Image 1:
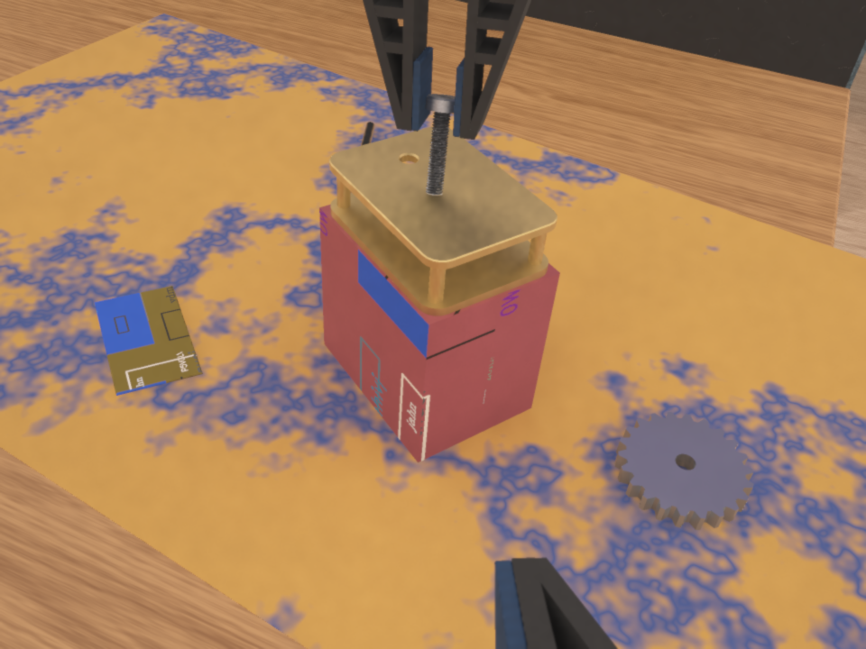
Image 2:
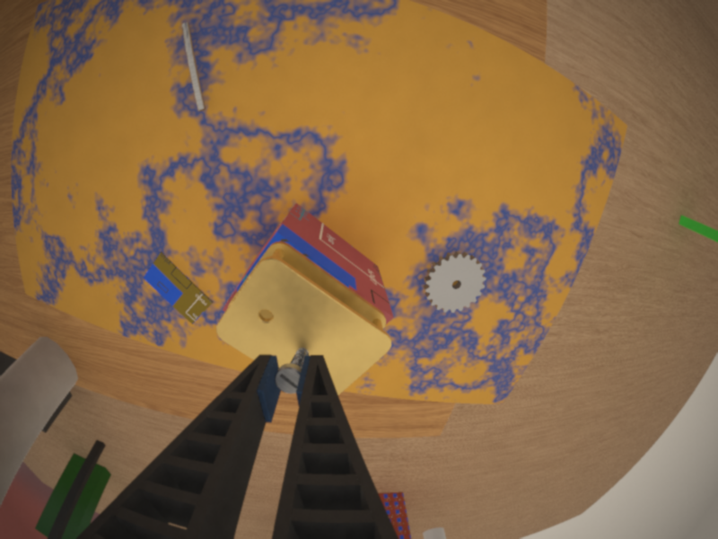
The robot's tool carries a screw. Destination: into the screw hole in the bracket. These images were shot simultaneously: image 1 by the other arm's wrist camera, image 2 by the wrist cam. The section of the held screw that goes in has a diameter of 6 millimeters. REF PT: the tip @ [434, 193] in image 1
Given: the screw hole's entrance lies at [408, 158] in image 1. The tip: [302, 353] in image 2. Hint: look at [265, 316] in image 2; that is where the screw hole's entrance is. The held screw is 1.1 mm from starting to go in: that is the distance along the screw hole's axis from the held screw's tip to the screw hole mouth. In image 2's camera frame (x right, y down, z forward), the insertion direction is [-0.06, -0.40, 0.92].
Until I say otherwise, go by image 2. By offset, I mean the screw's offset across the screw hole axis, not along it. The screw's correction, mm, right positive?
-20.7 mm
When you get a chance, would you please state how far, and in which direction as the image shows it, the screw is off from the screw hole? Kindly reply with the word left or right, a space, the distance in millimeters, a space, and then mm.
right 20.7 mm
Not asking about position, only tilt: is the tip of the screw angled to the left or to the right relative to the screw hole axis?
right
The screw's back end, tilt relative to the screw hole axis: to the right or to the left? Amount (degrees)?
9 deg left
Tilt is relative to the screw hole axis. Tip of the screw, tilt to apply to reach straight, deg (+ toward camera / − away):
18°
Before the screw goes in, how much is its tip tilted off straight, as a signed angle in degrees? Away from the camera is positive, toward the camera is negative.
+18°
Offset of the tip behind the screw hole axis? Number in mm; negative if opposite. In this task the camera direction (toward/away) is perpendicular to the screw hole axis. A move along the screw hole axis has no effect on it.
14.4
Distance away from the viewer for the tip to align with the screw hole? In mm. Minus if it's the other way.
-14.4
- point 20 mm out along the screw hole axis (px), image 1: [411, 107]
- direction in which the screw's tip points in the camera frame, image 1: [-0.10, 0.92, 0.39]
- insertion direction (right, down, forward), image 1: [-0.06, 0.74, 0.67]
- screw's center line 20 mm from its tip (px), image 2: [294, 369]
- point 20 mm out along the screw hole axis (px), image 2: [255, 343]
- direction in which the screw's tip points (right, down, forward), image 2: [-0.01, -0.07, 1.00]
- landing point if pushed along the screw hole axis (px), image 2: [303, 351]
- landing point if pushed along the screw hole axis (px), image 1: [433, 196]
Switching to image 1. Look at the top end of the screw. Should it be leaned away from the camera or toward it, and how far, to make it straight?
Toward the camera, 20 degrees
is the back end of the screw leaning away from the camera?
yes
